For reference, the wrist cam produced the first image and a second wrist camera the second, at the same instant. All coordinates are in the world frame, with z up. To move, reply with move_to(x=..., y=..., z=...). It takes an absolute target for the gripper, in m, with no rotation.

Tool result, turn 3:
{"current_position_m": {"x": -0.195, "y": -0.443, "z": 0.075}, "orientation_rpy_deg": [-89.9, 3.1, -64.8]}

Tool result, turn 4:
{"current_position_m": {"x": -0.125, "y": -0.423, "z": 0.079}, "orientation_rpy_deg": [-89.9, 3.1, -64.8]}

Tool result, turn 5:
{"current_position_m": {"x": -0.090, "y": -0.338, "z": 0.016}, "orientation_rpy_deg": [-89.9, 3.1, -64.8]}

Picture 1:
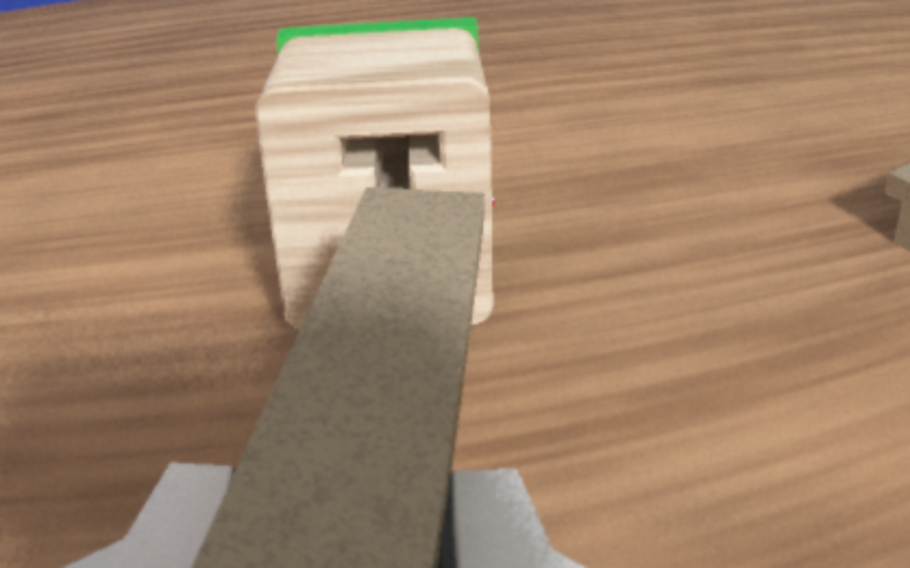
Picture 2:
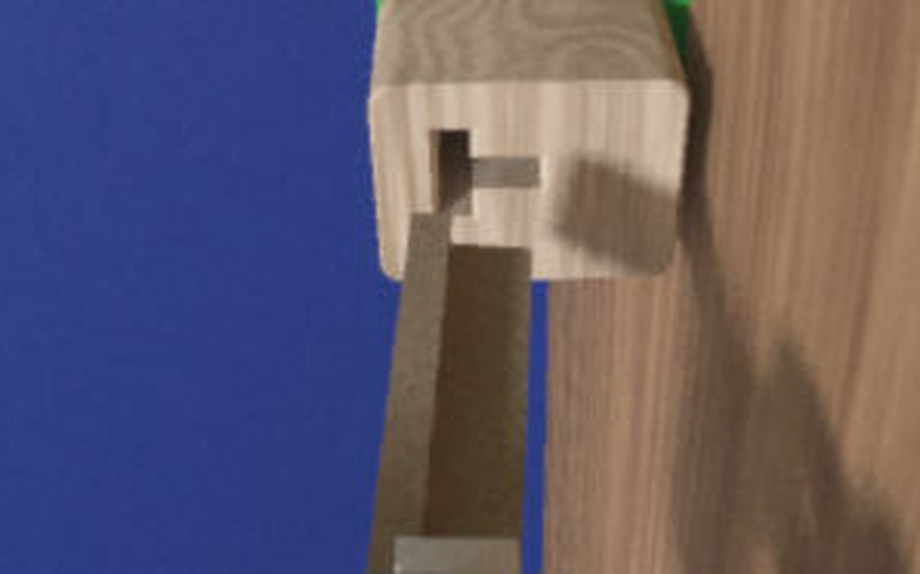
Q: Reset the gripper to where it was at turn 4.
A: move_to(x=-0.125, y=-0.423, z=0.079)

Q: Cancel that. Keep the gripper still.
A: move_to(x=-0.090, y=-0.338, z=0.016)
